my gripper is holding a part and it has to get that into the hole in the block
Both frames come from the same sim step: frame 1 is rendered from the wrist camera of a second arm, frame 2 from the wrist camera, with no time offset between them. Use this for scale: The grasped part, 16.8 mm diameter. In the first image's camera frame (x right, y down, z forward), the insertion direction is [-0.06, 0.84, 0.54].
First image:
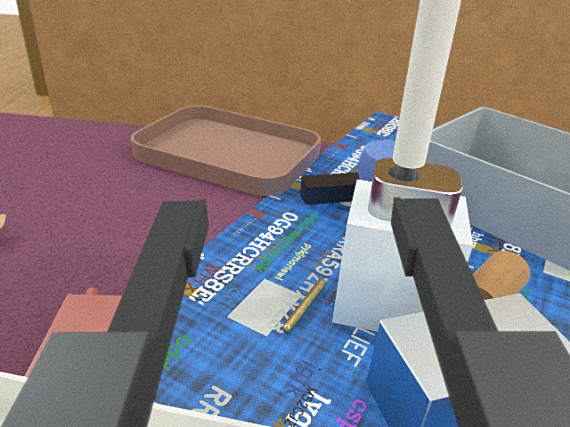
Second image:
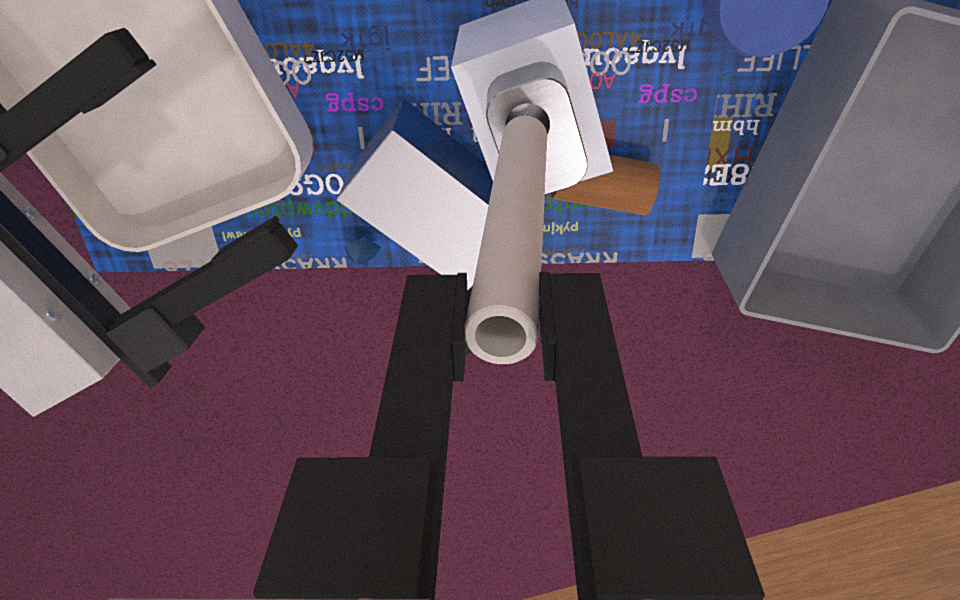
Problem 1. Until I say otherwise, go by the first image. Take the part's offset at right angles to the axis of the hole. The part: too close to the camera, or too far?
Too close
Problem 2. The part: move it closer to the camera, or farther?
Farther
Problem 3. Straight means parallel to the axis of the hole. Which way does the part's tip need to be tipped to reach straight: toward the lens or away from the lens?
Toward the lens, by 4°.
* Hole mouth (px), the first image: [403, 173]
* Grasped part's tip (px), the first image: [408, 160]
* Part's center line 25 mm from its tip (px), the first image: [417, 116]
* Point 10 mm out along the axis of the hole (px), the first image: [407, 156]
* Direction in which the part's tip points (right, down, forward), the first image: [-0.02, 0.80, 0.60]
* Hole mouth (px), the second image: [527, 125]
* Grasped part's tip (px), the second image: [524, 137]
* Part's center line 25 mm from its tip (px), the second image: [521, 164]
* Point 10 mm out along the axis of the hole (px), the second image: [528, 134]
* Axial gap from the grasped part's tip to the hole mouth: 9.0 mm
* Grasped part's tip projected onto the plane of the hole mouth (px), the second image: [524, 129]
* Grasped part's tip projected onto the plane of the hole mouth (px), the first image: [405, 175]
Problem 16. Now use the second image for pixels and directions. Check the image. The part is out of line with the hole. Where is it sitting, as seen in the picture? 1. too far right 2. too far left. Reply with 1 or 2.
2
